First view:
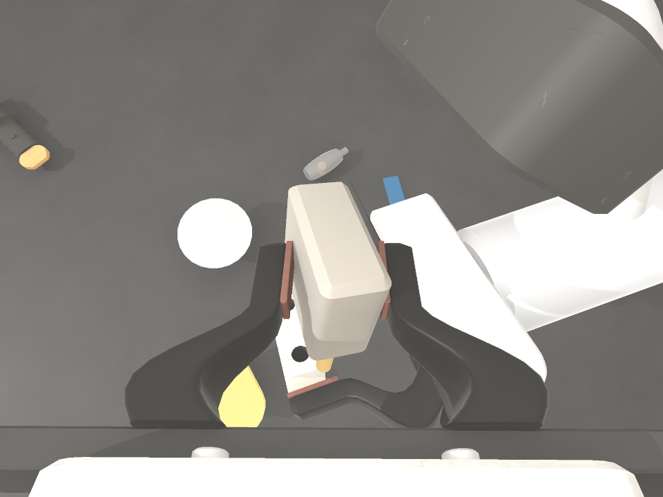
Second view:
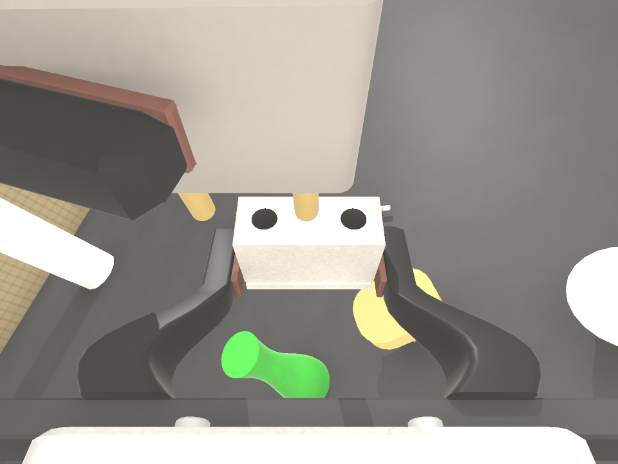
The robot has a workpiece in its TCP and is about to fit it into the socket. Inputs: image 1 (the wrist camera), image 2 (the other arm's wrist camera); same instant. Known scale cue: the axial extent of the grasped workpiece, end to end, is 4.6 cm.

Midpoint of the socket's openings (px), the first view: (293, 328)
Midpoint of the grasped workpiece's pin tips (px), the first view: (314, 336)
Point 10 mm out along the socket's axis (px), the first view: (291, 311)
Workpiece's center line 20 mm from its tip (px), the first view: (322, 297)
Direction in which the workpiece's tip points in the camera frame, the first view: [-0.13, 0.66, 0.74]
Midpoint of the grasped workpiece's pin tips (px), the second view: (255, 211)
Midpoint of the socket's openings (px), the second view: (309, 218)
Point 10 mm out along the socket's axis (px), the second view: (309, 188)
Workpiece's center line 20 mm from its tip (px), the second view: (233, 142)
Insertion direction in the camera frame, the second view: [0.00, 0.54, 0.84]
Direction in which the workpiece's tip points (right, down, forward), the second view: [0.02, 0.42, 0.91]
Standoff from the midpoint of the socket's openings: 9.3 mm
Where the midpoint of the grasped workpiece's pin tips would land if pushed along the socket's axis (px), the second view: (260, 238)
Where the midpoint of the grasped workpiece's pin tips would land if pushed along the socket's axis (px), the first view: (315, 350)
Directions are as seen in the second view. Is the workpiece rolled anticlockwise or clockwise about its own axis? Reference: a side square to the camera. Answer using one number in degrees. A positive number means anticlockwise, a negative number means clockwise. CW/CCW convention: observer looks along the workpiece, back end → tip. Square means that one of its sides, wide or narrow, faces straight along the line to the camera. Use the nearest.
-20
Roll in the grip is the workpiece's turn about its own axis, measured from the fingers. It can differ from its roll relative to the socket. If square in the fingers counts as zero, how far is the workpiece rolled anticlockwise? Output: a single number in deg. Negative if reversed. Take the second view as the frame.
16
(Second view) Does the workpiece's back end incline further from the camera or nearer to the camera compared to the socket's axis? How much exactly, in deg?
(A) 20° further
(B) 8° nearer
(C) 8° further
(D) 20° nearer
B
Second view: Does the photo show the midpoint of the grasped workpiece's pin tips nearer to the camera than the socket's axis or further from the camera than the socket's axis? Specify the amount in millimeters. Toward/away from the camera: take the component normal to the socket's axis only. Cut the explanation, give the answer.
3.7 mm nearer
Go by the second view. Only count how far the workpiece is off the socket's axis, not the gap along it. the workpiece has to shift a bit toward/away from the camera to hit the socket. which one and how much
away, 3.7 mm
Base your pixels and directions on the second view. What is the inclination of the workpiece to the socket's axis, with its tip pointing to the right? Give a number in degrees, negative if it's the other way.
2
